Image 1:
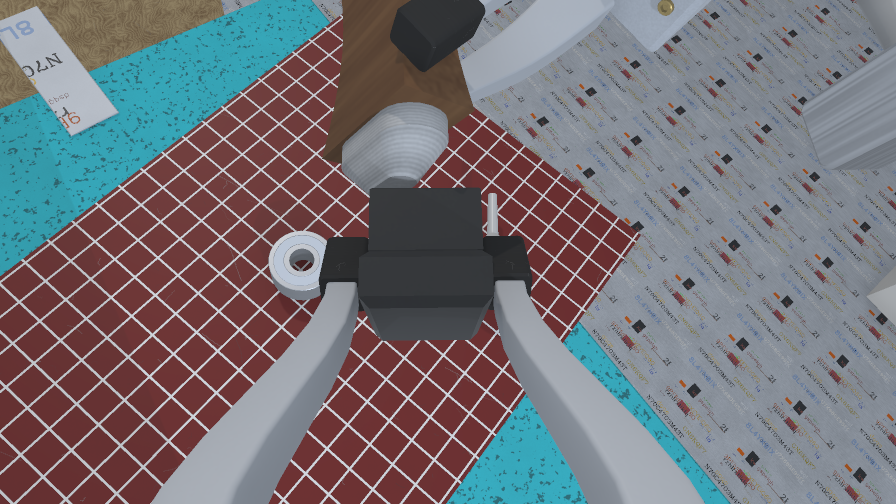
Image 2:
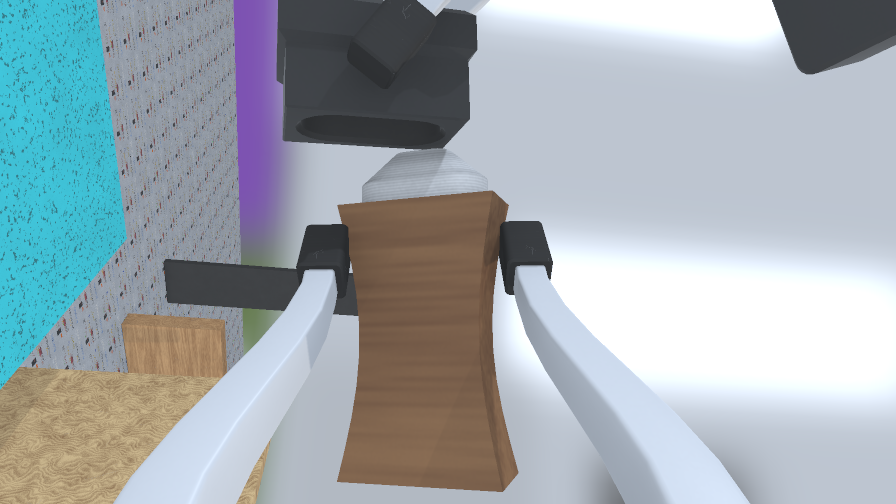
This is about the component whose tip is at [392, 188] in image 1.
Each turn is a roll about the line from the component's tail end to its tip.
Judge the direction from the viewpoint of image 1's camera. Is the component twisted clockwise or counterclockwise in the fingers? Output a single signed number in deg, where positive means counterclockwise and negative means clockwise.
-19

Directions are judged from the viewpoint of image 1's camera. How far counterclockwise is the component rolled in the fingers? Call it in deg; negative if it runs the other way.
-19

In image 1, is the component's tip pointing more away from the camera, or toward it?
toward

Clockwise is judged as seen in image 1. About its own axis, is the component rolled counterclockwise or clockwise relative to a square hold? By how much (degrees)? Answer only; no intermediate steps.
clockwise, 19°

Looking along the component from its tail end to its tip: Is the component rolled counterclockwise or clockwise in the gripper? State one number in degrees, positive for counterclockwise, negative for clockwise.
+19
